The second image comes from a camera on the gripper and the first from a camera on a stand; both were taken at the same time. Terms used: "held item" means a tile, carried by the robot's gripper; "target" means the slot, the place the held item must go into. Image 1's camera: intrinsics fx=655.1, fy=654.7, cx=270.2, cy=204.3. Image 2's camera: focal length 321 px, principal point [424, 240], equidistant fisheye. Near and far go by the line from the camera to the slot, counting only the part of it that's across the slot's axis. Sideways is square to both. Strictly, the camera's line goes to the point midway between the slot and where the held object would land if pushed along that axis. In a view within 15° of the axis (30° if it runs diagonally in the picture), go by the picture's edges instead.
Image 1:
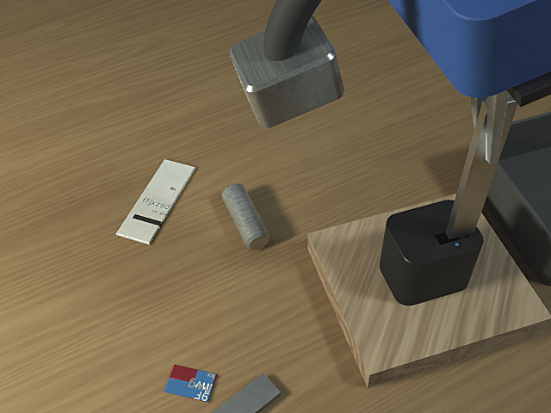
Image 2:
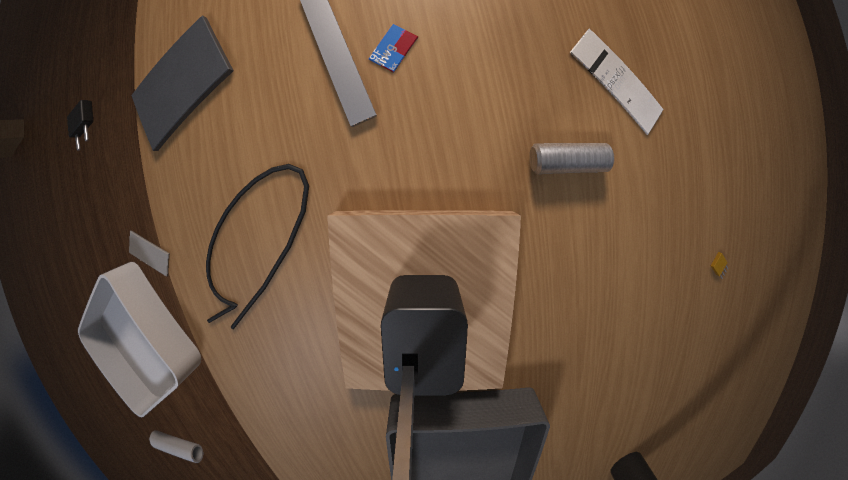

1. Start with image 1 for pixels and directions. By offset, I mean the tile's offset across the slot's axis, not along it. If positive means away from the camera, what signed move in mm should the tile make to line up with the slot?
-2.5 mm
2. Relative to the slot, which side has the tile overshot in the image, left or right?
Right
